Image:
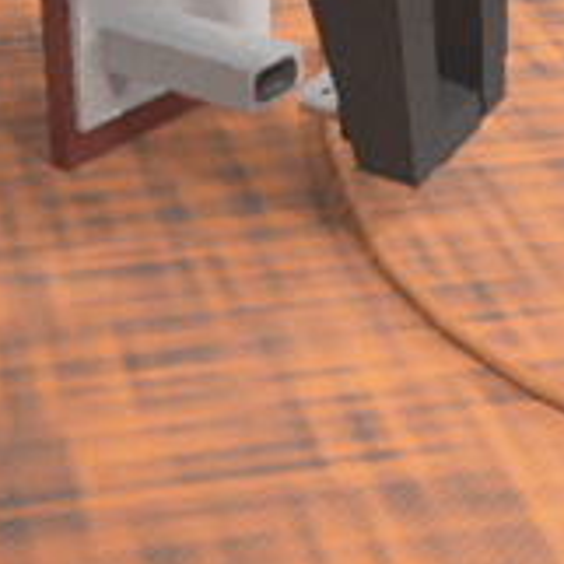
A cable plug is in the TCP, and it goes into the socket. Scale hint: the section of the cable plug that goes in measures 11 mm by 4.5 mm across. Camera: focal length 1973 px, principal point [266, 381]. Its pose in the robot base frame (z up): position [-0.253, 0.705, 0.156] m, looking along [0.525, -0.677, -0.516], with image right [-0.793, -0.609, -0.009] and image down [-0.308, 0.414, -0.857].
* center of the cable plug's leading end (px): [315, 88]
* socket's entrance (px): [275, 79]
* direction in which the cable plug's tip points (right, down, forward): [-0.79, -0.31, 0.52]
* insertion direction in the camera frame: [-0.79, -0.31, 0.52]
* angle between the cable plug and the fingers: 90 deg
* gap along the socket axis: 9 mm
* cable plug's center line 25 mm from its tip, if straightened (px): [435, 122]
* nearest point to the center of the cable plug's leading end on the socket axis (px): [316, 91]
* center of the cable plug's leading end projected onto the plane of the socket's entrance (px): [274, 76]
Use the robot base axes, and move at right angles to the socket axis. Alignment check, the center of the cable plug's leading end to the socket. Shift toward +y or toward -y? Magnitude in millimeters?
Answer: 0 mm
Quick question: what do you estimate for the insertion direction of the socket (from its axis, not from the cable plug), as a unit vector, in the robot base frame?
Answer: [1.00, 0.00, 0.00]
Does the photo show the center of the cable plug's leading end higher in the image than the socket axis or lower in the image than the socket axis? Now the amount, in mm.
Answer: 0 mm
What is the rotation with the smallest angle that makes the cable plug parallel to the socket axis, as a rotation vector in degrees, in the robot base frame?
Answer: [0, 0, 0]
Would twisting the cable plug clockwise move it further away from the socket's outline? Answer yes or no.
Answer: No
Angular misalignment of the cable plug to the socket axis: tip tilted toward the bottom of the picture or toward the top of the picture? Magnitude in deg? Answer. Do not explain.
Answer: 0 deg
